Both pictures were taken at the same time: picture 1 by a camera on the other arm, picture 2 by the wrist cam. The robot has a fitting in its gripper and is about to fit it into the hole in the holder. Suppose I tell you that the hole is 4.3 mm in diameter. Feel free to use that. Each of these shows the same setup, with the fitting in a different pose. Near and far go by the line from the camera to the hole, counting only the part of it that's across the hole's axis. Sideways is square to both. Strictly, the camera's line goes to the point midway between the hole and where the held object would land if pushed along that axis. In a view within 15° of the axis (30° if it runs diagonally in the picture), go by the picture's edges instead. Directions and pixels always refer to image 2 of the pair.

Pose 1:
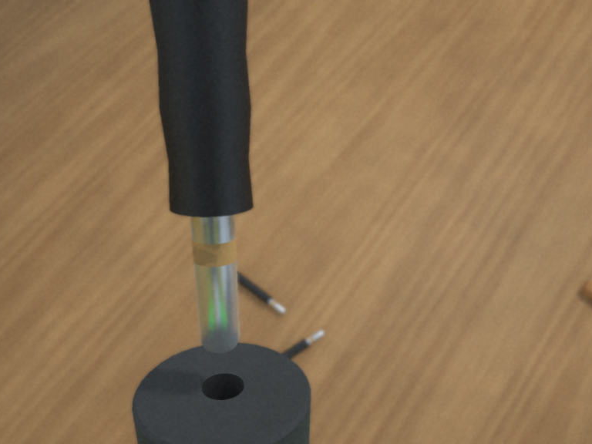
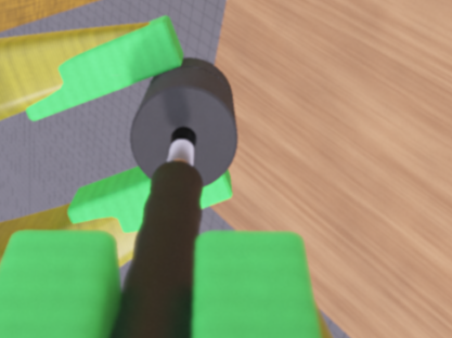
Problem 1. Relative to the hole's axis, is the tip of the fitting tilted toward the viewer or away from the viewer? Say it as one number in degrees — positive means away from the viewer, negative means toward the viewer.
0
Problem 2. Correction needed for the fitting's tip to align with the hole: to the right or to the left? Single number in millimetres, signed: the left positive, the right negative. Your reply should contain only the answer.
0

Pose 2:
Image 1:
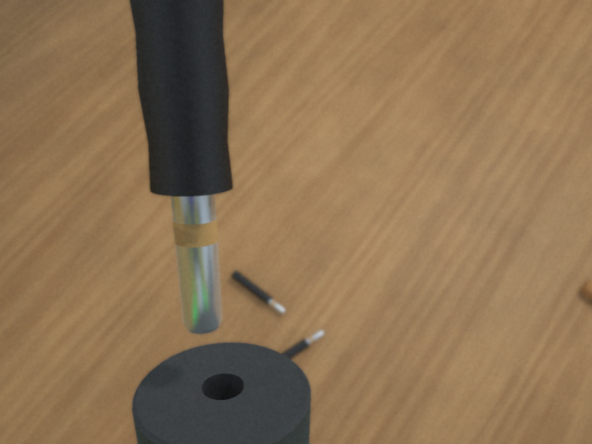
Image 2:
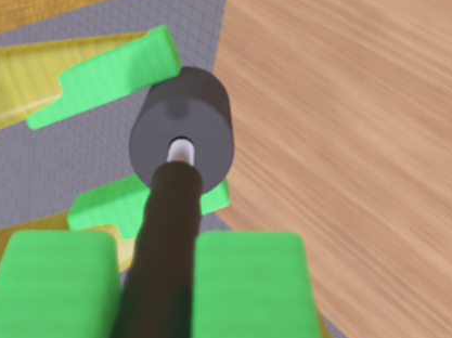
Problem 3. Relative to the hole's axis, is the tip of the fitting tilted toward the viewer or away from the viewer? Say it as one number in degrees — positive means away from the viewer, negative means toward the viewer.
0
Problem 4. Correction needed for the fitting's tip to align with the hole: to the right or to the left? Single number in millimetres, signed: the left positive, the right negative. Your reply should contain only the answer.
0

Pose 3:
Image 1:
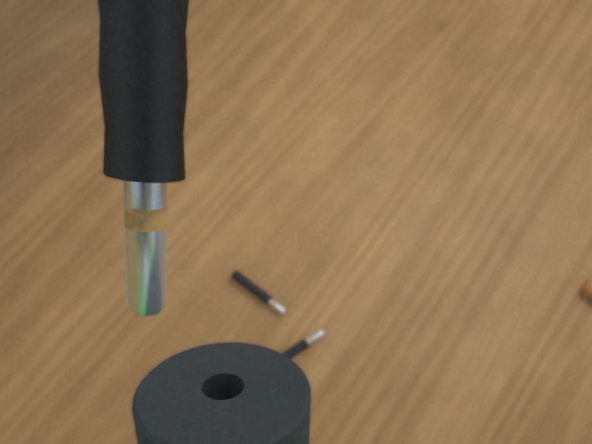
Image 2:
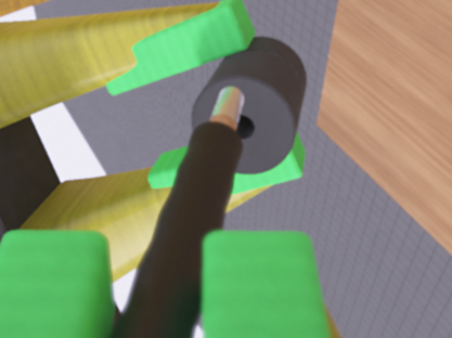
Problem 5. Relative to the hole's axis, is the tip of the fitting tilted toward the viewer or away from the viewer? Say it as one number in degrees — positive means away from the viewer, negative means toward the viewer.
-5
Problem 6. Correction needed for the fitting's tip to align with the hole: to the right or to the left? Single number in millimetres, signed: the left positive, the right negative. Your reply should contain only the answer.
-3

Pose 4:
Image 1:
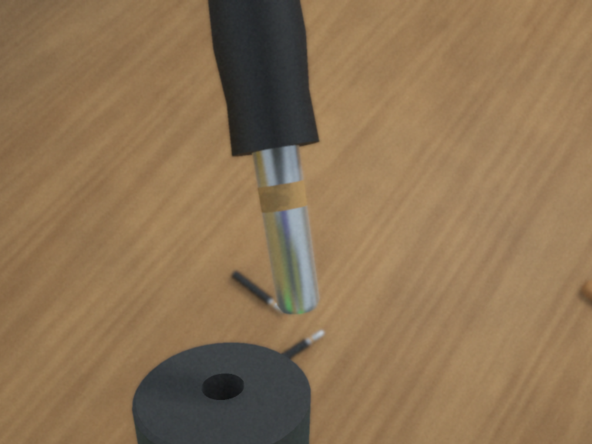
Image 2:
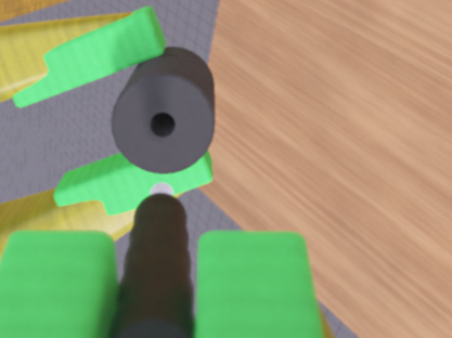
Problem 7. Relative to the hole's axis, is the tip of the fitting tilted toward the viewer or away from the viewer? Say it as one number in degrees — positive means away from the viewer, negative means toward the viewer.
12
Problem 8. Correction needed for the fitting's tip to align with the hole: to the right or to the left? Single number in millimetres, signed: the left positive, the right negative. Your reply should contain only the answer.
2
